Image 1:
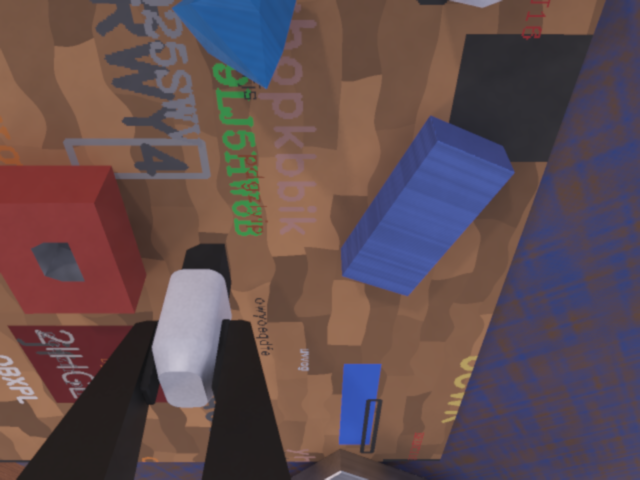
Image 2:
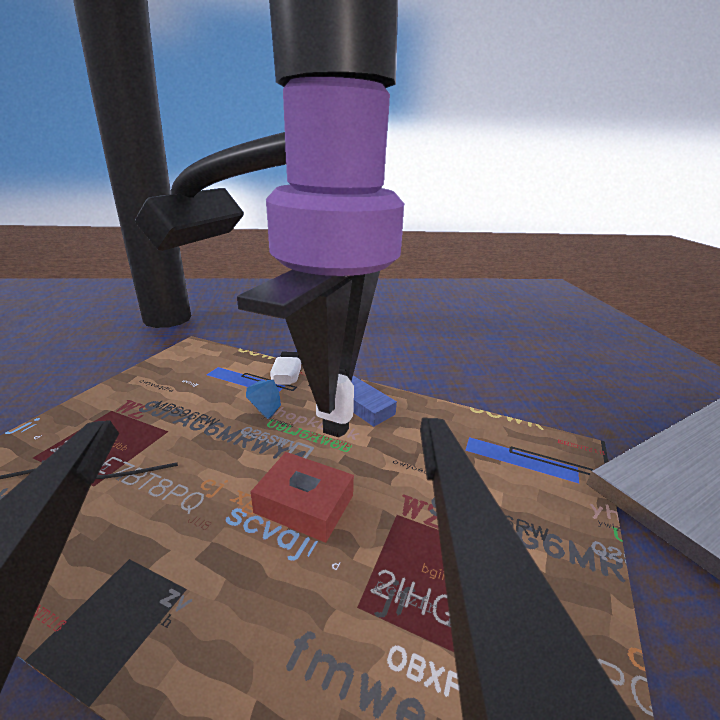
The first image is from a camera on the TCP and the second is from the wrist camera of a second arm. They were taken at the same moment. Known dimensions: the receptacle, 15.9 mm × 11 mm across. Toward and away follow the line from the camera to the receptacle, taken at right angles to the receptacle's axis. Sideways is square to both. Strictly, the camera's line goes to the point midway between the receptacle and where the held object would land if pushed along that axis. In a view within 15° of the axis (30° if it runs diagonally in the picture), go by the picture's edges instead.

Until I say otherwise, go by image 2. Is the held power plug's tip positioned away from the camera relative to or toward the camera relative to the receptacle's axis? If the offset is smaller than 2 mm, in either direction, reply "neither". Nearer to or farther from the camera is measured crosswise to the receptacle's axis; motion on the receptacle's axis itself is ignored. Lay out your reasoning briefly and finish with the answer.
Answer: Image 2: tip at [334, 430], receptacle at [303, 481]
Image 1: tip at [209, 263], receptacle at [57, 262]
Let g be the gap along the axis, d the offset away from image 2's camera, and s the offset to the right in image 2
s ≈ 18.7 mm
In image 2 it looks 29.5 mm out along the axis: 0.7 g + 0.71 d - 0.04 s = 29.5
In image 1 it looks -14.5 mm out along the axis: 0.78 g - 0.56 d + 0.29 s = -14.5
Solving: g = 3.0 mm, d = 39.7 mm
Final answer: Away
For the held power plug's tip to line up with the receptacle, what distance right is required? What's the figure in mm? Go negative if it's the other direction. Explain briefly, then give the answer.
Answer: Tip at [334, 430], receptacle at [303, 481]
Gap along the axis ≈ 2.8 mm
Pushed straight in, it lands at [334, 434]
Its miss has a component of 31.6 px right
Scale that way ≈ 1.7 px/mm
Offset = 31.6 / 1.7 = 18.6 mm
Final answer: -18.6
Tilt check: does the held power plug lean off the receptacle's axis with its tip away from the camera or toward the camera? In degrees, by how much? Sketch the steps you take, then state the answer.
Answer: Tip at [334, 430]
10 mm back along its center line: [334, 417]
If it were straight, that would be at [334, 417]
The difference has a component of 0.0 px away from the camera
At about 0.98 px/mm, that's 0.0 / 0.98 = 0.0 mm
Its tail end leans asin(0.0 / 10) = 0° that way
Final answer: 0 degrees
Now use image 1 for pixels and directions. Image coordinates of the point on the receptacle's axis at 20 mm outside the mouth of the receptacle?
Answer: [30, 318]
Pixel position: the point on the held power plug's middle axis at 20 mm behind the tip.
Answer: [197, 320]
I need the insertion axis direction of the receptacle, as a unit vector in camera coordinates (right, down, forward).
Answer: [-0.01, -0.69, 0.72]
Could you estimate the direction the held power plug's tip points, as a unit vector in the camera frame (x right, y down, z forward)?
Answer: [-0.01, -0.69, 0.72]
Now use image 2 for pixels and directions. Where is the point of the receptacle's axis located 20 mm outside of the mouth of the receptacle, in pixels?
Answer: [302, 454]
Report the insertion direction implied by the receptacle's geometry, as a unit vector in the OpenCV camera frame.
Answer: [-0.04, 0.88, 0.48]
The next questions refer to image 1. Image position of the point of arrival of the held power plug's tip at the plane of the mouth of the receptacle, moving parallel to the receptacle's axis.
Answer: [210, 255]
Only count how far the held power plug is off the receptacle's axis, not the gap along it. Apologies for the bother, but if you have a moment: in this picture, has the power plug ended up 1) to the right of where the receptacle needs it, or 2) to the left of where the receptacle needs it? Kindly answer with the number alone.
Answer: 1
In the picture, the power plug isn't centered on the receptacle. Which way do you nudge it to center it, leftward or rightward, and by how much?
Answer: Leftward, 38.4 mm
